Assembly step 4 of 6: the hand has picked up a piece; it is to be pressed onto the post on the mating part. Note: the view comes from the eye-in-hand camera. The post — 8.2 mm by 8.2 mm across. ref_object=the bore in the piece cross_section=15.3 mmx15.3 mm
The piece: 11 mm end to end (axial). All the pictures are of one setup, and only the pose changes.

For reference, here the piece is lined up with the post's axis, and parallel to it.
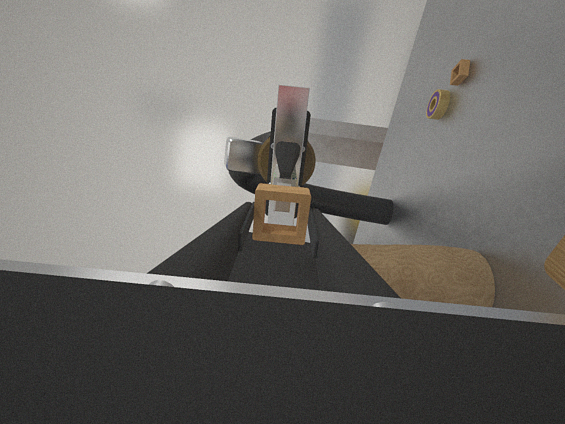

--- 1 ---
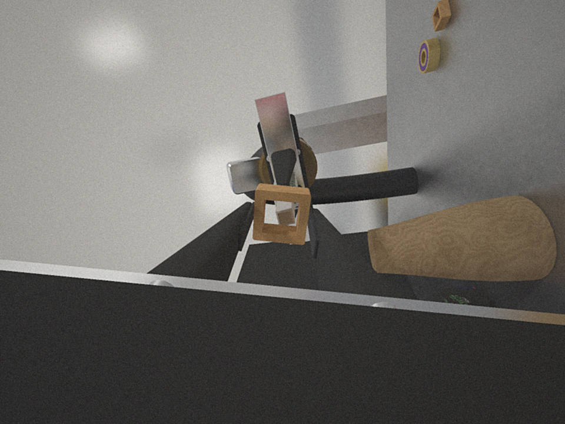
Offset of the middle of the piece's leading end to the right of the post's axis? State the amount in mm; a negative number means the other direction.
-2
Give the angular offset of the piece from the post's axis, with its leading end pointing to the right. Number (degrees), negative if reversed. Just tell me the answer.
0
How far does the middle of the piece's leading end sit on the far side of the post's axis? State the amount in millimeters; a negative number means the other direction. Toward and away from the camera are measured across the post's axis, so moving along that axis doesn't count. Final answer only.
-5
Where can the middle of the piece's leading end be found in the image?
[281, 209]
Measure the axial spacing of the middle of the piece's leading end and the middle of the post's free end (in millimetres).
3

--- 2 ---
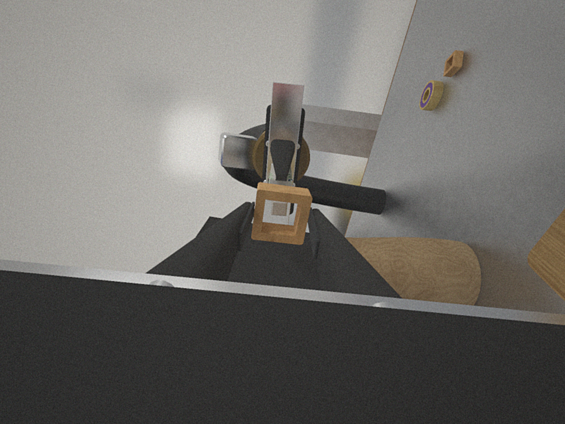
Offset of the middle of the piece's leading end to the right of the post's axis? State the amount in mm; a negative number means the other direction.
+1
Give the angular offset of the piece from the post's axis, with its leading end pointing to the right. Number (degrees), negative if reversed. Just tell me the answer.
-3
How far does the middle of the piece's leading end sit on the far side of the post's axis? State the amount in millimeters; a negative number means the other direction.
-4
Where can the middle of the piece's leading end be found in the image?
[280, 209]
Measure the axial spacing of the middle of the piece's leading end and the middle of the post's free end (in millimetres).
9

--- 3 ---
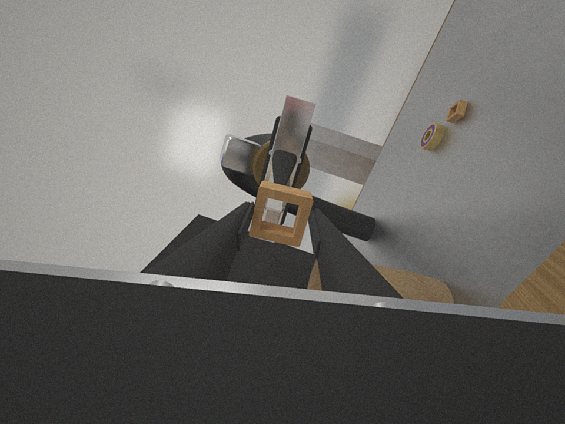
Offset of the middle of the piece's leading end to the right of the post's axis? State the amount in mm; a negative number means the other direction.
+4
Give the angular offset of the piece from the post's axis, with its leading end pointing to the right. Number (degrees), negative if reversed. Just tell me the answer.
0
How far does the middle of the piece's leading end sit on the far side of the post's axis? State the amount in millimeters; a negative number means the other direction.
-8
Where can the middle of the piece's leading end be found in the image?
[281, 209]
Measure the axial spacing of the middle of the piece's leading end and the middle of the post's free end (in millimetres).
8

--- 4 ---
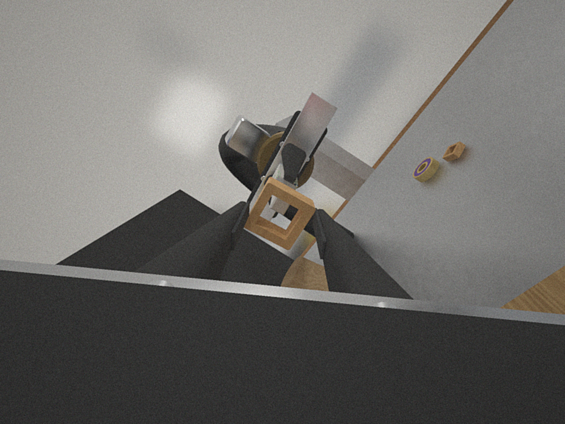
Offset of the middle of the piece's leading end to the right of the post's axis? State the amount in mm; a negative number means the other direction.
0
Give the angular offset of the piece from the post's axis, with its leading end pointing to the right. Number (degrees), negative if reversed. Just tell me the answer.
0
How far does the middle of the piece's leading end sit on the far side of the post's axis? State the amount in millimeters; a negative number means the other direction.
-2
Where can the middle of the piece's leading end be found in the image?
[279, 209]
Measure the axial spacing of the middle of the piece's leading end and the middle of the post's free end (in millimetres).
10

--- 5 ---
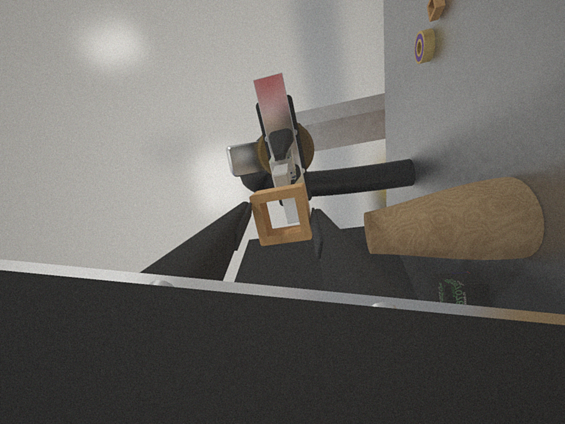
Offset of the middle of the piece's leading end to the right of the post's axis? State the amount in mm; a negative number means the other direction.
+3
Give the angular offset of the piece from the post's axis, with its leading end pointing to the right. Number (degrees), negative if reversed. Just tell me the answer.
+8
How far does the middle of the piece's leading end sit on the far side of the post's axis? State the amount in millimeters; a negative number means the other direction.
+10
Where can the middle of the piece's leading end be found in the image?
[284, 211]
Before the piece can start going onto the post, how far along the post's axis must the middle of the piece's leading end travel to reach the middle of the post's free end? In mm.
Unclear when looking along the axis: about 11 to 25 mm. A side view would settle it.
